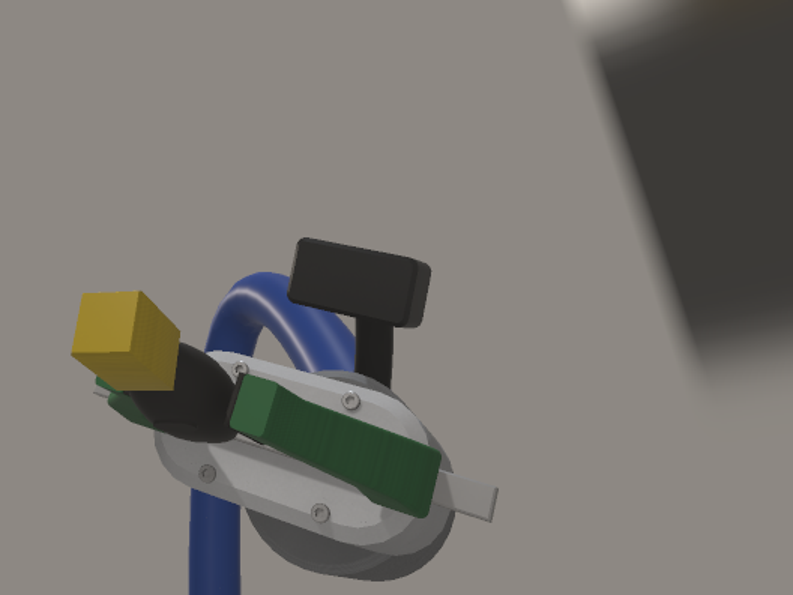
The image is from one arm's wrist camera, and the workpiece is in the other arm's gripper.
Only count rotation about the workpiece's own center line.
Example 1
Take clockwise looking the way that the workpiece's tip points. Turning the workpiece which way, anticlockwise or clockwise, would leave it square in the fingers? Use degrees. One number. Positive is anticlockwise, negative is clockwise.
16

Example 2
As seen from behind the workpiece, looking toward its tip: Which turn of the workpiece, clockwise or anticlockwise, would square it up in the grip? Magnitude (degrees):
16° anticlockwise

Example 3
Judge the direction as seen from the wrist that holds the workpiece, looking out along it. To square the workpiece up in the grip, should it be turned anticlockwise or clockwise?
anticlockwise

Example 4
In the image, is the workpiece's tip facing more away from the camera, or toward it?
toward

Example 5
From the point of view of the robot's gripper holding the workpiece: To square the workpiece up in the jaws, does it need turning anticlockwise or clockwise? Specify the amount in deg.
16° anticlockwise
